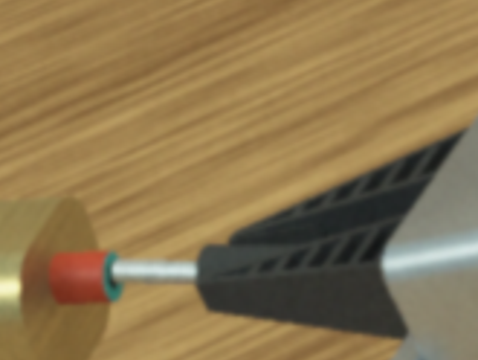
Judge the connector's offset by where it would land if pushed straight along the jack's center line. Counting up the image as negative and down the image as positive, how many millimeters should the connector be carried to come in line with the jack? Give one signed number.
+0.9 mm
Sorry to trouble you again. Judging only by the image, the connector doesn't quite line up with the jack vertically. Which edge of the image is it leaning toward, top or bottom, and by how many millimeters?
Top, 0.9 mm
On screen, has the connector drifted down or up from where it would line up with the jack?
Up
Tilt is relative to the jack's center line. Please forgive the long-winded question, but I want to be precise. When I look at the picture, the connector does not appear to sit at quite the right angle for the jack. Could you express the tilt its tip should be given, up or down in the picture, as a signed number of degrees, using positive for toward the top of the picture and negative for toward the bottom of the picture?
-4°
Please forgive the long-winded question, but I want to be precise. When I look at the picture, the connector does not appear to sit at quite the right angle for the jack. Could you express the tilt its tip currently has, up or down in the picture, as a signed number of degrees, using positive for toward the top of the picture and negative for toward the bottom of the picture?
+4°
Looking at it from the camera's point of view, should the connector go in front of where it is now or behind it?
behind
